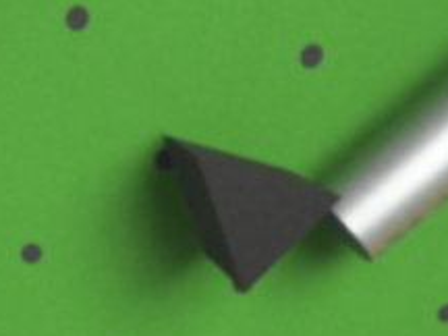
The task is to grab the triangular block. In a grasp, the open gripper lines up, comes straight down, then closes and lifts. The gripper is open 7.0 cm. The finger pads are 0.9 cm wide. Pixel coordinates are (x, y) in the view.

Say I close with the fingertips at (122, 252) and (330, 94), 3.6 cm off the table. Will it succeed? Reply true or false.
true
